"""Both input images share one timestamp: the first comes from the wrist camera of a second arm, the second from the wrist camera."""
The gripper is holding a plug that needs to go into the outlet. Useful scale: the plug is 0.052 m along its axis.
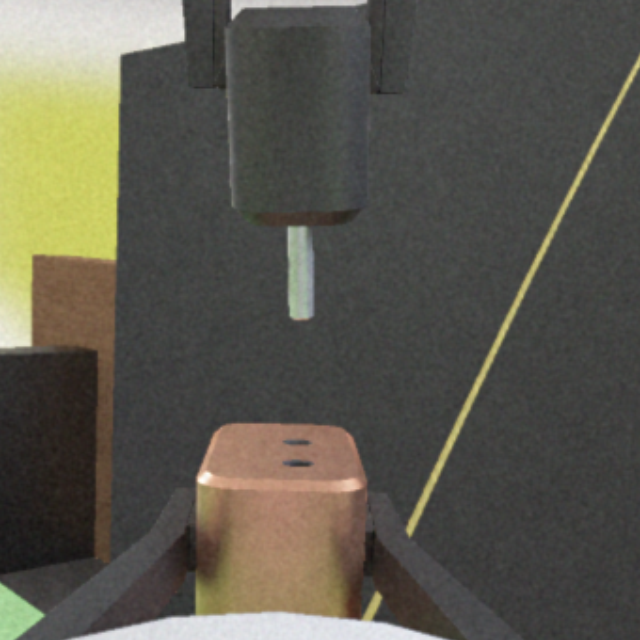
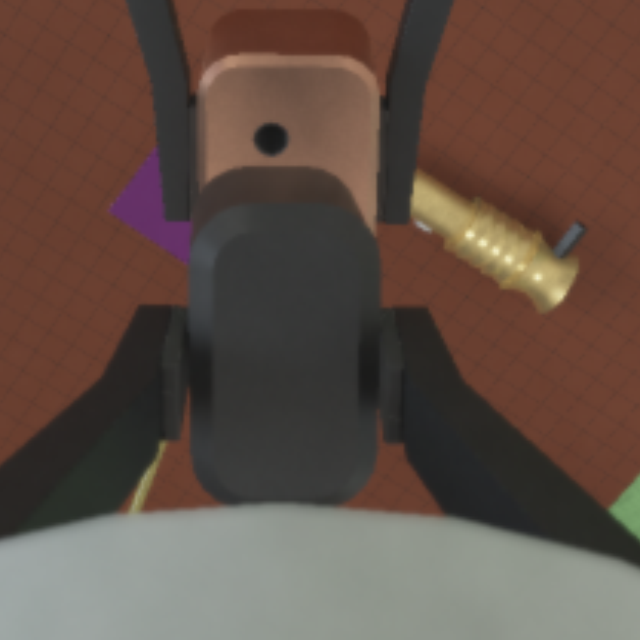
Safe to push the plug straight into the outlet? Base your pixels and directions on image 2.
Not yet. Tilt the plug's tail end 2° left and 12° farther from the camera, pivoting on its tip. Shift the plug 1.7 mm closer to the camera. Then guide it straight in.
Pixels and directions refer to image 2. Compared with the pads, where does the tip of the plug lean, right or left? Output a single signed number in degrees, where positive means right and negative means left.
-3
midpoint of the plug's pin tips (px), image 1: x=301, y=304
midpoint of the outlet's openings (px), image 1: x=297, y=452
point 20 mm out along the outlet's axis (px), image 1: x=300, y=351
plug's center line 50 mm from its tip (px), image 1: x=296, y=21
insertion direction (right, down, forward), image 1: [-0.03, 0.98, 0.20]
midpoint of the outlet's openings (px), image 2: x=270, y=192
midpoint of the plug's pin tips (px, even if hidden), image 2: x=270, y=271
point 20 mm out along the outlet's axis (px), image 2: x=269, y=238
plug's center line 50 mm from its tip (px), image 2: x=285, y=362
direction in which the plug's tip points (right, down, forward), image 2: [-0.05, -0.22, 0.98]
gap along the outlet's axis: 29.0 mm
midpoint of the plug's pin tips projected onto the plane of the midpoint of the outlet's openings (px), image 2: x=272, y=201
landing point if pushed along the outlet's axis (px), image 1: x=296, y=450
